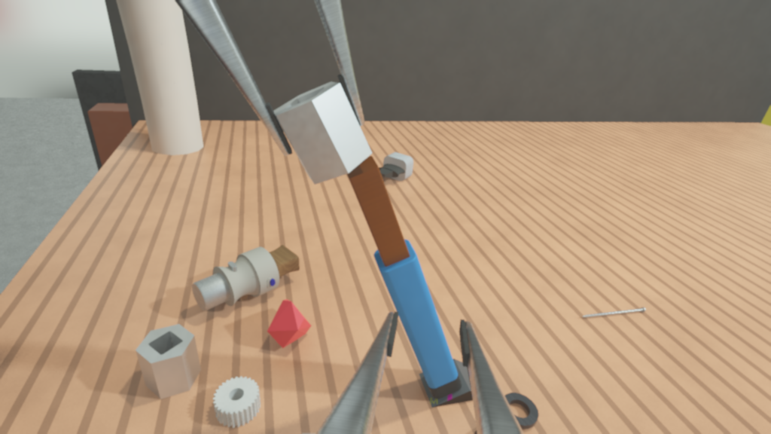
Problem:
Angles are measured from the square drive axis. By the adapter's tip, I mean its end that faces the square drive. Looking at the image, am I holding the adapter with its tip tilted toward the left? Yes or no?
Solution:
No
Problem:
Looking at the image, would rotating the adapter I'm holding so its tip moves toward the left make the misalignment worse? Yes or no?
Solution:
No
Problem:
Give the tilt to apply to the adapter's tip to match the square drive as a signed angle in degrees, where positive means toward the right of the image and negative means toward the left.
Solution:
-4.4°
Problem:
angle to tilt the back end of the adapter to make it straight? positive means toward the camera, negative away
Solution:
+6.3°
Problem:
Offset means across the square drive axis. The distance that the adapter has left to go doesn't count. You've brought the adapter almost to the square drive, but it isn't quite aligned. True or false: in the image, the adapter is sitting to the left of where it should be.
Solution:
True
